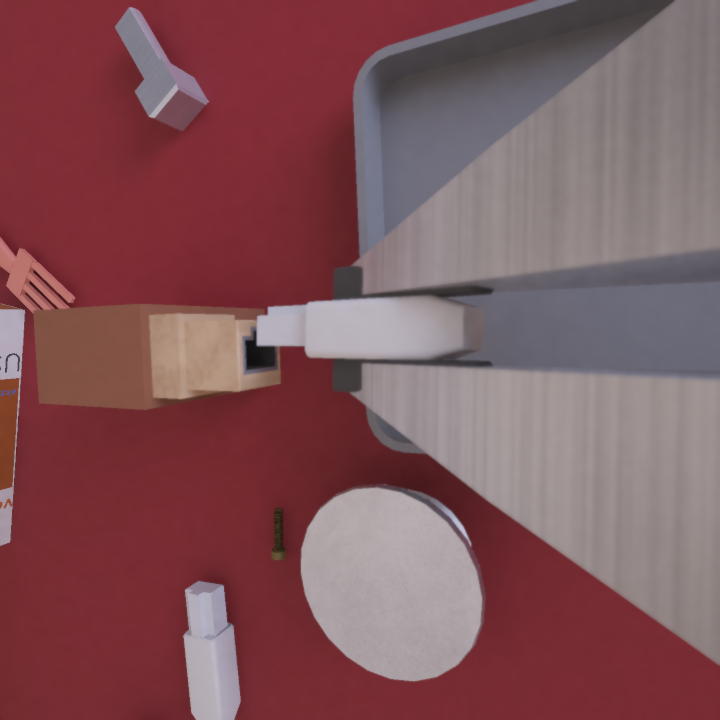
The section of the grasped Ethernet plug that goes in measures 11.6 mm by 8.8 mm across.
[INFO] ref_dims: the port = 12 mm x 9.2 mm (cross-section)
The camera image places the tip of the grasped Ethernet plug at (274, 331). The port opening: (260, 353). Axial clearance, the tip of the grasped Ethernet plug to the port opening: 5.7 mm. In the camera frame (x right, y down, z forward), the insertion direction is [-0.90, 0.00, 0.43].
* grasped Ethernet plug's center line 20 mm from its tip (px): (343, 330)
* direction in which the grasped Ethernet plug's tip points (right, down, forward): [-0.82, -0.02, 0.57]
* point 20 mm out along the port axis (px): (333, 353)
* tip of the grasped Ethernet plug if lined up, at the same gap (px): (280, 353)
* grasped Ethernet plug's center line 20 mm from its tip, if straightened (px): (351, 329)
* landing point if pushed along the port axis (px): (254, 331)
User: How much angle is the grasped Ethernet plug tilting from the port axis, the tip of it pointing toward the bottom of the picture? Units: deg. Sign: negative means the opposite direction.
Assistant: -1
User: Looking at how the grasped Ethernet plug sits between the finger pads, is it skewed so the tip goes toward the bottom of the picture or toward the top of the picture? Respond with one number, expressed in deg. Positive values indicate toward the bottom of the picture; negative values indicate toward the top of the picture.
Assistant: 0
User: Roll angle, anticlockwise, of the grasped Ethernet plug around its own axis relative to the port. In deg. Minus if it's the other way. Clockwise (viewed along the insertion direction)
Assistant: -3
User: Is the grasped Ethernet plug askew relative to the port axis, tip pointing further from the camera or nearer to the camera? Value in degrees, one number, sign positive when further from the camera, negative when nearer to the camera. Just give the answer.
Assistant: 9
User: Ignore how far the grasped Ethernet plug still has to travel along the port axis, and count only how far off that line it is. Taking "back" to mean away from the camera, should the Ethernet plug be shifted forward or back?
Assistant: back
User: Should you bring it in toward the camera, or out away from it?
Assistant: Out away from it
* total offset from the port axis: 5.8 mm
